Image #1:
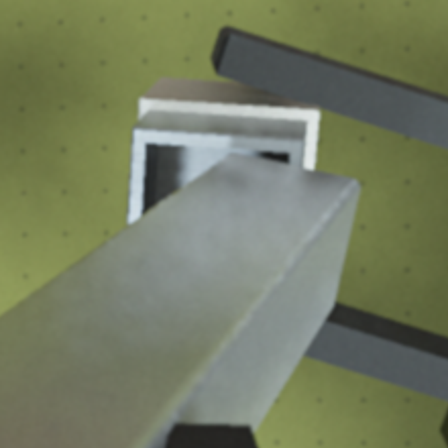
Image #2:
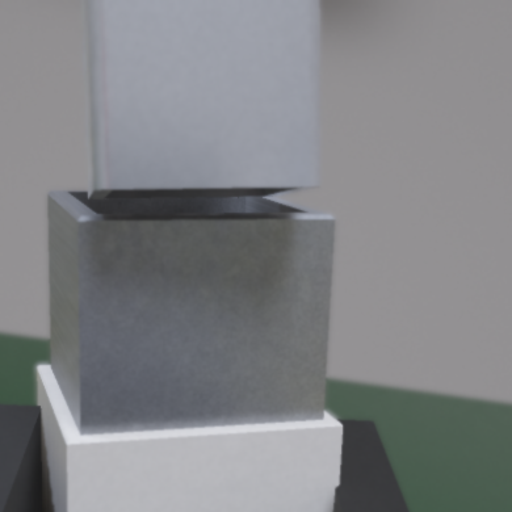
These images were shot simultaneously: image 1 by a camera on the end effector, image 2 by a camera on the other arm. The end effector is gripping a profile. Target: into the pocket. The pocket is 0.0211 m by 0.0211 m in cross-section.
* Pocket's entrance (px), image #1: [211, 218]
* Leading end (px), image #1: [278, 232]
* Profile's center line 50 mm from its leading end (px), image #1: [200, 317]
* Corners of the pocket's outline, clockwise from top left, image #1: [145, 142], [290, 152], [277, 294], [136, 282]
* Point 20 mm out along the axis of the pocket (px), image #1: [200, 247]
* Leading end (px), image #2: [195, 193]
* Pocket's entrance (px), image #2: [180, 201]
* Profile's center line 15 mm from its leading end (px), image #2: [192, 30]
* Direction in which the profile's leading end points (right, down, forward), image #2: [0.02, 0.99, 0.14]
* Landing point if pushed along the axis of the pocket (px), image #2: [195, 212]
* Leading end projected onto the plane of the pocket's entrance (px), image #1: [279, 229]

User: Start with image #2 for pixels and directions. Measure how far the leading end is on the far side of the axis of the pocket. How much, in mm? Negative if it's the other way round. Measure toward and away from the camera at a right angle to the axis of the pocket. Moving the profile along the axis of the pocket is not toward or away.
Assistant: -9.8

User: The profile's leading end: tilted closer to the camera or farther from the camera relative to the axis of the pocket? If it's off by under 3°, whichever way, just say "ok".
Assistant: Closer

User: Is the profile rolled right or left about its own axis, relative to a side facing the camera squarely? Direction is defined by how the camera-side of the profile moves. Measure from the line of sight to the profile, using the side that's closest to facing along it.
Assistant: Right

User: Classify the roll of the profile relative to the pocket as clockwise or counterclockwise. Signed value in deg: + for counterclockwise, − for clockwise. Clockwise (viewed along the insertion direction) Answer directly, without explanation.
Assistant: -6.8

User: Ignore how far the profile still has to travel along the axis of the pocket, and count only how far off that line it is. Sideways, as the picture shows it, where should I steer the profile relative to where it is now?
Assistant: Further left

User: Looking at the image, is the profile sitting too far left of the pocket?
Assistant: No

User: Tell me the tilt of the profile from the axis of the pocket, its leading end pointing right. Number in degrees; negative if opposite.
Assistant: 2.5

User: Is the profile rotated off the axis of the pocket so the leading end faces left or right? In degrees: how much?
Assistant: Right, 2.5°
